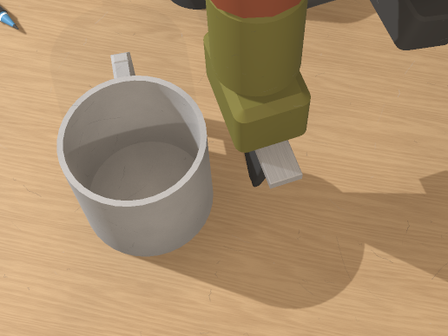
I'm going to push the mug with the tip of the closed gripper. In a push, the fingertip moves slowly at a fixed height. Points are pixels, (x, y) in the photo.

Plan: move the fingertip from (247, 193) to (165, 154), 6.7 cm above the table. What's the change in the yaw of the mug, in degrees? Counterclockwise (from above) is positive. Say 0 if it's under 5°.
0
